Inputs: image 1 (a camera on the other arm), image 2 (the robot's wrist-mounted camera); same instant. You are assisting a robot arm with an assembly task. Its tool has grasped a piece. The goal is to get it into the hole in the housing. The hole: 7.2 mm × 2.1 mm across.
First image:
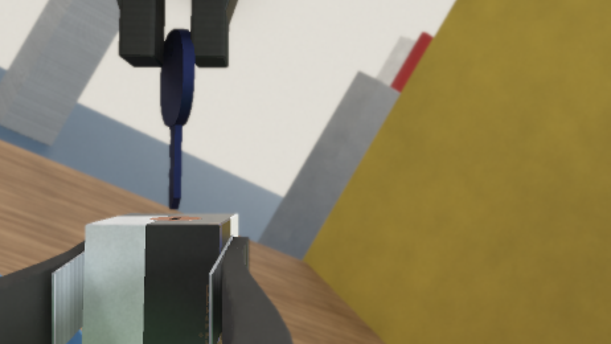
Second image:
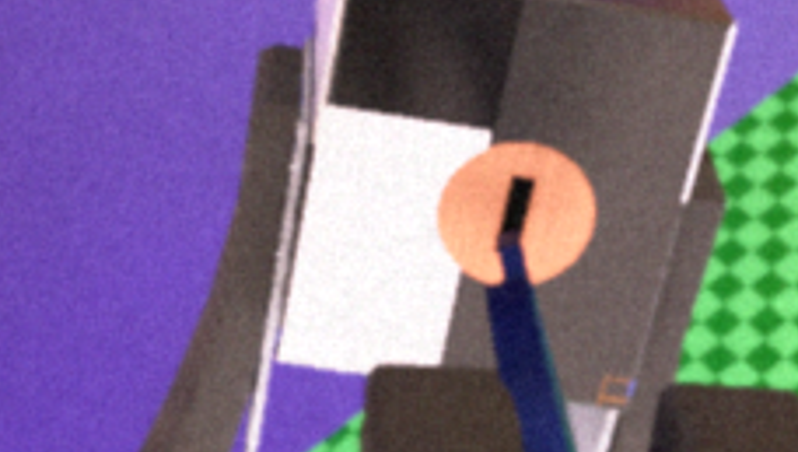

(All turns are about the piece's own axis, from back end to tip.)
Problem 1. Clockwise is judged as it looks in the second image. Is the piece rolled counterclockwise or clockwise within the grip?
Counterclockwise
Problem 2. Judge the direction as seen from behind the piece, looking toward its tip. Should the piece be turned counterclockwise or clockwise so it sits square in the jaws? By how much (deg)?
Clockwise, 20 deg
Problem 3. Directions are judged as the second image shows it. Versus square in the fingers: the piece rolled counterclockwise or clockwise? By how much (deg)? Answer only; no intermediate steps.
Counterclockwise, 20 deg
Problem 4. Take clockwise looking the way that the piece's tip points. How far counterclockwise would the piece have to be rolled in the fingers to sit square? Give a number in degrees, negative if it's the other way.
-20
